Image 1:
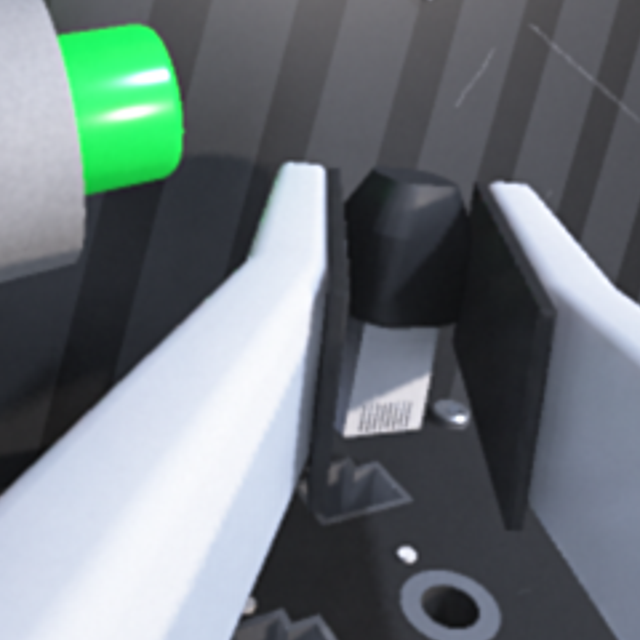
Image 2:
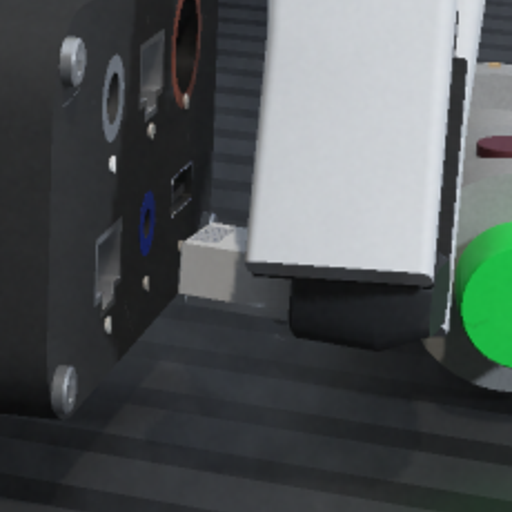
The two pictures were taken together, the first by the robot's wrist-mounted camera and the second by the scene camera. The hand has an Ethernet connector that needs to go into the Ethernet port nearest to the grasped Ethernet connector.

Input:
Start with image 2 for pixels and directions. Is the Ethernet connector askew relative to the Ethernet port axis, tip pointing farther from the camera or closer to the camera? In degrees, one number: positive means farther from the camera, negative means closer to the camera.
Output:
+5
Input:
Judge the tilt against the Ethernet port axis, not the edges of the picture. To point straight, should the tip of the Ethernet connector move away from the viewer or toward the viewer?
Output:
toward
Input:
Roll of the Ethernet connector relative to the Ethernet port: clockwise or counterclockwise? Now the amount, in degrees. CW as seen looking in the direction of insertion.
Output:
0°
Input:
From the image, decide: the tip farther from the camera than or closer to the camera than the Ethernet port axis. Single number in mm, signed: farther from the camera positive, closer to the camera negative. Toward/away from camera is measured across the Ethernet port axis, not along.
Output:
-0.4
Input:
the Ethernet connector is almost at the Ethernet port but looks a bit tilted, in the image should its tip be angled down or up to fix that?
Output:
its tip should be angled down.
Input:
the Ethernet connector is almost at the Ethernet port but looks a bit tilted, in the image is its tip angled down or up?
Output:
its tip is angled up.
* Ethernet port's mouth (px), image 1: [351, 492]
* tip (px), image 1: [367, 420]
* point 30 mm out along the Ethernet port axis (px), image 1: [380, 276]
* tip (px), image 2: [193, 257]
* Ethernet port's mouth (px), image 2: [108, 261]
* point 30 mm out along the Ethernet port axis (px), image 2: [340, 282]
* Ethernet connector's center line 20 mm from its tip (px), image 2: [345, 282]
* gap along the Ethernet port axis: 11.1 mm
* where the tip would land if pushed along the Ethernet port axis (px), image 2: [108, 249]
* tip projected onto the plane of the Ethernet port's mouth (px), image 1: [357, 499]
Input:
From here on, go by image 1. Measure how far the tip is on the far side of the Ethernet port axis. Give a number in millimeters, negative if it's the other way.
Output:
-1.3
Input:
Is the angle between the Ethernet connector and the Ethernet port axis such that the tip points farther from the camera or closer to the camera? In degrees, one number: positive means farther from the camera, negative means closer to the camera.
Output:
-6
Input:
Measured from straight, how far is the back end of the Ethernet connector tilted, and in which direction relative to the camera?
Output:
6°, away from the camera
